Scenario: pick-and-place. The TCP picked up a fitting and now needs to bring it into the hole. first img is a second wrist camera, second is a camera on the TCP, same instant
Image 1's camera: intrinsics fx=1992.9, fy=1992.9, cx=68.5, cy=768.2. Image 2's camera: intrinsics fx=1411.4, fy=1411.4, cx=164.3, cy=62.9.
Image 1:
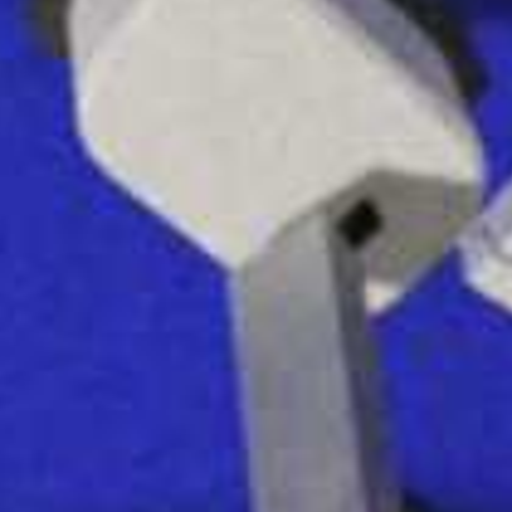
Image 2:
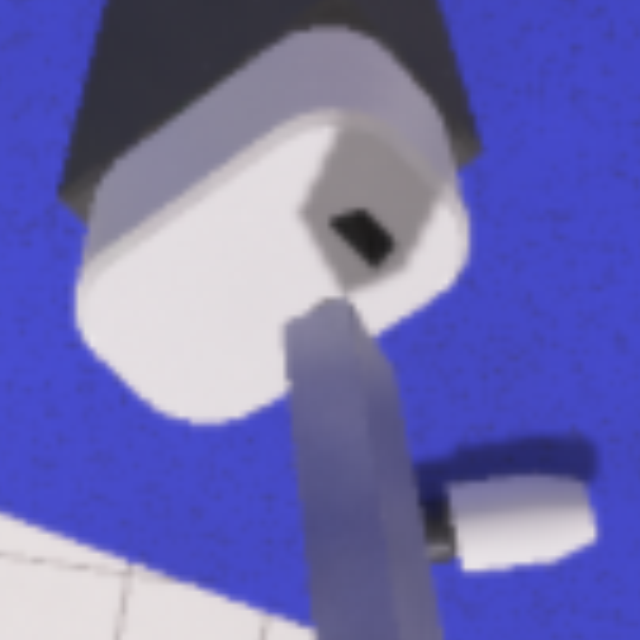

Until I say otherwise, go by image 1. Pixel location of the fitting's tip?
(290,232)

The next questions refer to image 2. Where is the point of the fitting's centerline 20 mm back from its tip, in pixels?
(358,486)

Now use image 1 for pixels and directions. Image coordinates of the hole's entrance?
(352,233)

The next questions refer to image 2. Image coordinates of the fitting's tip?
(333,309)

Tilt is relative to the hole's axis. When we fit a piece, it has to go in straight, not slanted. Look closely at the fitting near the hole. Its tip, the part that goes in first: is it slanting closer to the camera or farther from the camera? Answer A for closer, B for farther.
A

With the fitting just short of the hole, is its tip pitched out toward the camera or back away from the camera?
Out toward the camera

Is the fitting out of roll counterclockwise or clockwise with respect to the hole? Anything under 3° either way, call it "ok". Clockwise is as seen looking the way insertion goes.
clockwise

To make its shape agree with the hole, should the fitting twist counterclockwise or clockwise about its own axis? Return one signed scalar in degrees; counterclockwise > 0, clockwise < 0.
11

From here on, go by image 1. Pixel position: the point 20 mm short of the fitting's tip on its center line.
(309,376)

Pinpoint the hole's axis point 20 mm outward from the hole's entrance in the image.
(390,361)

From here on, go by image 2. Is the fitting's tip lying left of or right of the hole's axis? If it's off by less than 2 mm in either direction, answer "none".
left

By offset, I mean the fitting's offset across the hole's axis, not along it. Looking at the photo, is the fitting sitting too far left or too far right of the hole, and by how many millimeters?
Too far left, 3.3 mm

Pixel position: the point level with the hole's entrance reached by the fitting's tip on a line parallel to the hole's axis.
(331,289)

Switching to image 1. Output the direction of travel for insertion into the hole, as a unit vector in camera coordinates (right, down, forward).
[-0.04, -0.68, 0.73]

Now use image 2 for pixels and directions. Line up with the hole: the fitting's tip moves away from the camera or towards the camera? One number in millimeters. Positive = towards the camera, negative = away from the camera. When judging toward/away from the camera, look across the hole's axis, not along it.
5.0

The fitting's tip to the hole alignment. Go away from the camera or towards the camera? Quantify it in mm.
5.0 mm towards

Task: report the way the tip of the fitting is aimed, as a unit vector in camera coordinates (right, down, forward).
[0.01, -0.48, 0.88]

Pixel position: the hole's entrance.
(365,236)

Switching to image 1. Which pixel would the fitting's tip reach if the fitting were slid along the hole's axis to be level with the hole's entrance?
(285,215)
